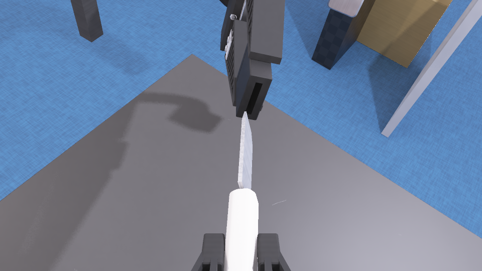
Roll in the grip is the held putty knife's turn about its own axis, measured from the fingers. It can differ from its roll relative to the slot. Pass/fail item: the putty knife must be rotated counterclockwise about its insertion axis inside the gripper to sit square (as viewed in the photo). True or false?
False

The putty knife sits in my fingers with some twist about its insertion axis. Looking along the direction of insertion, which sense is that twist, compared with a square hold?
Counterclockwise

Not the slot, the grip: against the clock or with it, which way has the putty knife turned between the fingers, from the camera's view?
against

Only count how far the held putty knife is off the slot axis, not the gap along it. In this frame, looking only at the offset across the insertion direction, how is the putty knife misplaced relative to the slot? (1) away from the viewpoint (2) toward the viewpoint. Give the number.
1

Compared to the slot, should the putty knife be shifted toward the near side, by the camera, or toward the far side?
Toward the near side, 4.7 mm.

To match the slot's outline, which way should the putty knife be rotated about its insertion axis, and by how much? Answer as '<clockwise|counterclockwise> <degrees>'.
clockwise 25

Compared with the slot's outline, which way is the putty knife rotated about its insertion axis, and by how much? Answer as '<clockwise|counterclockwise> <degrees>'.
counterclockwise 25

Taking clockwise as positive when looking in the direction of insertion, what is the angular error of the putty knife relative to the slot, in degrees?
-25°

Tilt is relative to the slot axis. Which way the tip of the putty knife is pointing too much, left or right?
It points too much to the right.

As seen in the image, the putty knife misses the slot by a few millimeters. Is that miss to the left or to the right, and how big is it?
To the left, 3.1 mm

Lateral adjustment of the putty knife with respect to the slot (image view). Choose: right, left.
Right
